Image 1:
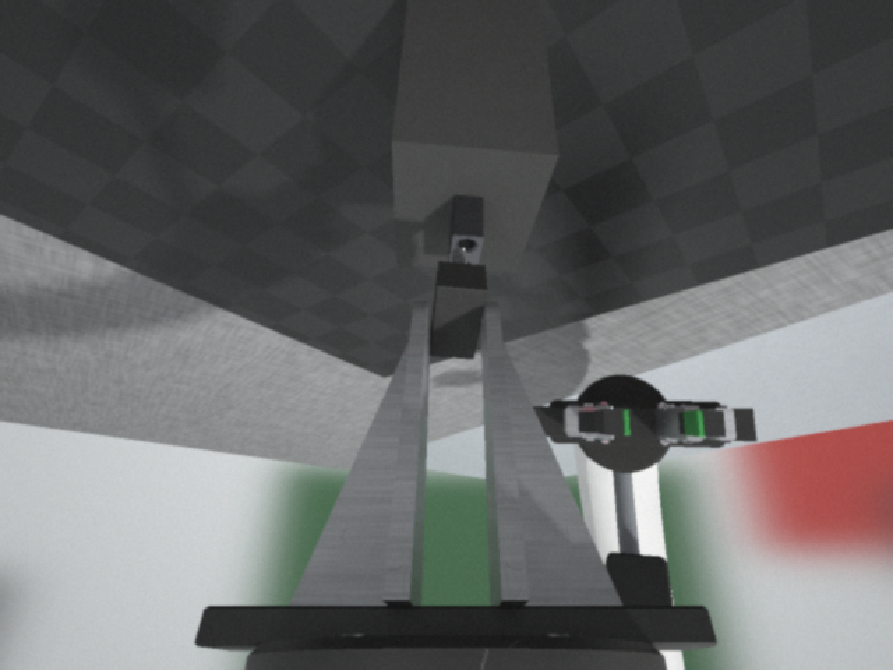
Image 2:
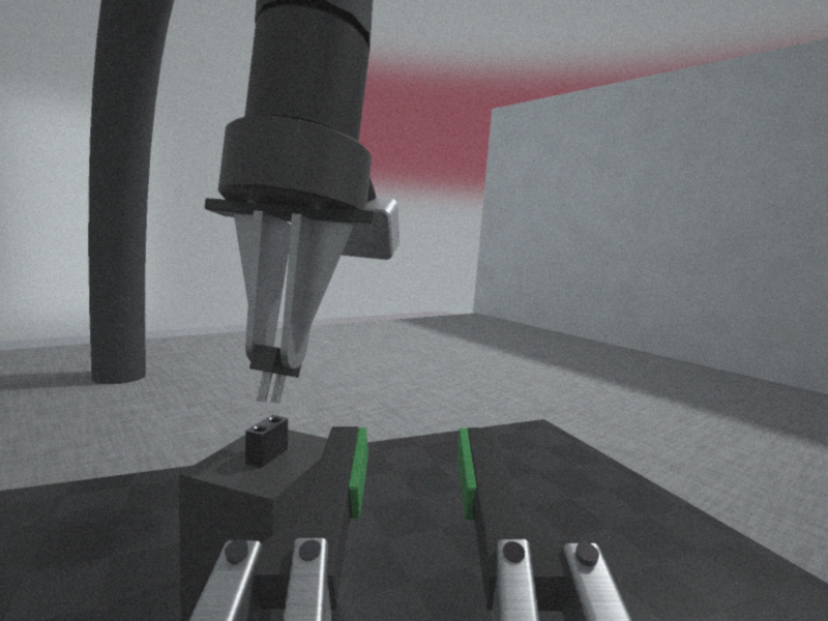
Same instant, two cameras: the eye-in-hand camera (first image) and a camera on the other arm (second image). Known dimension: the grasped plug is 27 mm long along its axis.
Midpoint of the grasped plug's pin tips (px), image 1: (456, 270)
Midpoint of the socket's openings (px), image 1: (464, 257)
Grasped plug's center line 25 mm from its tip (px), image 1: (456, 321)
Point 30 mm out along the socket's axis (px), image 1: (464, 337)
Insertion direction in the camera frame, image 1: [0.02, -0.89, 0.46]
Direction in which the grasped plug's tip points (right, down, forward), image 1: [-0.01, -0.65, 0.76]
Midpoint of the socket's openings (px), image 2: (267, 424)
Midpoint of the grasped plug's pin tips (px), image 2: (268, 402)
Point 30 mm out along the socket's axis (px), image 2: (269, 365)
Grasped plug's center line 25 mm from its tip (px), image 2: (279, 353)
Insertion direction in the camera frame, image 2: [-0.07, 0.98, 0.16]
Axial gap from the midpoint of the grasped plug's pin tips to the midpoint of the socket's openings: 9.1 mm
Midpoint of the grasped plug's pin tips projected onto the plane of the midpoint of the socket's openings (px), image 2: (267, 419)
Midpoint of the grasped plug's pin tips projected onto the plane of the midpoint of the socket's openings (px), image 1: (456, 247)
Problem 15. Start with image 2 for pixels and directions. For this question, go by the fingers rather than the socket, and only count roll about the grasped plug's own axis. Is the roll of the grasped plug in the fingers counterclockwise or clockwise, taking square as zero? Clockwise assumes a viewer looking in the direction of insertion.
Clockwise
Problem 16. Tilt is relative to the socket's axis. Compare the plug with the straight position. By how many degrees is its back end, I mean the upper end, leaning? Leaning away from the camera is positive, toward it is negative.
+19°
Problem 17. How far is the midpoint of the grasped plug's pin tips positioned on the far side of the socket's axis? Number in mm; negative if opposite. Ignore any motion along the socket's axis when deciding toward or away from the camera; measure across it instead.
5.7
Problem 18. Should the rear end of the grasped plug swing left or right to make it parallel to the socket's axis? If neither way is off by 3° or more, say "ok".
Left
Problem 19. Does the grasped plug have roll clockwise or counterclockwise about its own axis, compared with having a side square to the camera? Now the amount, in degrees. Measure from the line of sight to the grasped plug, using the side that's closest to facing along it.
Clockwise, 34°
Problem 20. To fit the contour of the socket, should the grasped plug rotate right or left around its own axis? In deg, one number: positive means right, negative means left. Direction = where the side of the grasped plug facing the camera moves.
2
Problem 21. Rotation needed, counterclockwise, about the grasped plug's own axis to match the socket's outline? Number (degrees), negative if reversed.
2
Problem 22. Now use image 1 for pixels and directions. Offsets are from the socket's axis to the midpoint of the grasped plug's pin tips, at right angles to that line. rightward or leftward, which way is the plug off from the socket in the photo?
leftward
